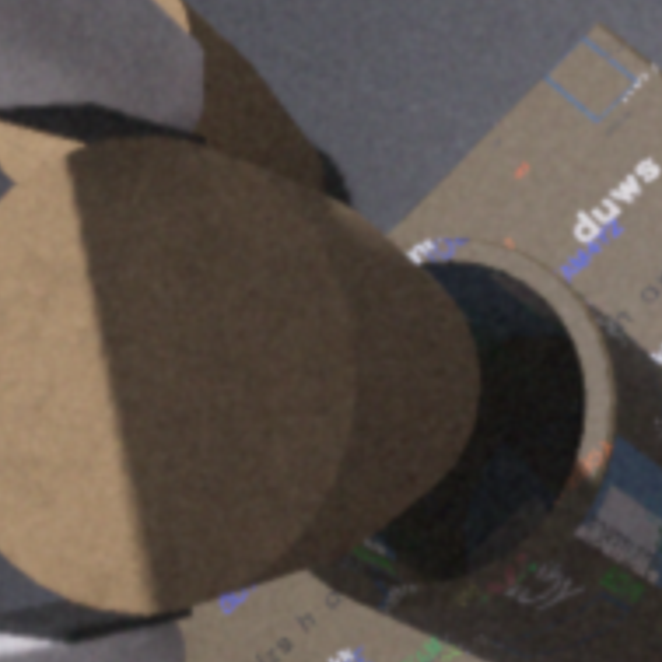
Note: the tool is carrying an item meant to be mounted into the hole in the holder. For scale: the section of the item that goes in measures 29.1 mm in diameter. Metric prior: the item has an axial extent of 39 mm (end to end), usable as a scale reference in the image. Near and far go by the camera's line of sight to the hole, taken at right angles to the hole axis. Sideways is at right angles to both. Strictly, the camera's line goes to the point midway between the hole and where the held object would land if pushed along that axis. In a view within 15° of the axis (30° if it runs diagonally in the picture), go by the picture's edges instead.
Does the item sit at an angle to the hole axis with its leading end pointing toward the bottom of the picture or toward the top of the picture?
Up

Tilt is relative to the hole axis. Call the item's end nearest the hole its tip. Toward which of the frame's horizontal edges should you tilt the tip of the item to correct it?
Toward the bottom edge

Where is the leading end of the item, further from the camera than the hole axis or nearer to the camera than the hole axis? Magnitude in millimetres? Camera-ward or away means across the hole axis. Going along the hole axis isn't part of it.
Further, 1.4 mm

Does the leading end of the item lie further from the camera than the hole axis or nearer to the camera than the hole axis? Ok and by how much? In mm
Further, 1.4 mm

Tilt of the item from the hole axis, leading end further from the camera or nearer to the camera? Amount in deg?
Further, 17 deg

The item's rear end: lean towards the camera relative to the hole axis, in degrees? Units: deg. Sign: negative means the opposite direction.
+17

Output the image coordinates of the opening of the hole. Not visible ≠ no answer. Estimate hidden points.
(422, 417)

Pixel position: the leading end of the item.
(347, 380)

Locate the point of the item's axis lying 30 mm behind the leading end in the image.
(192, 374)

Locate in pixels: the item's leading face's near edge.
(464, 446)

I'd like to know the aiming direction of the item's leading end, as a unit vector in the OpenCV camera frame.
[0.52, 0.10, 0.85]

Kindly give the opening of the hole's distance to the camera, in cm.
15.8 cm

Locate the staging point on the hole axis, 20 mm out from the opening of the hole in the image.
(307, 343)

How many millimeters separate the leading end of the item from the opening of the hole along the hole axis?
10.6 mm

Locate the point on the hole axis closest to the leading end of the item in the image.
(364, 380)

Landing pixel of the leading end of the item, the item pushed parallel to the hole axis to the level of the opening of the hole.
(405, 417)

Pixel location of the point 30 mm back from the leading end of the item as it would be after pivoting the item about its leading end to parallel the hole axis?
(143, 251)
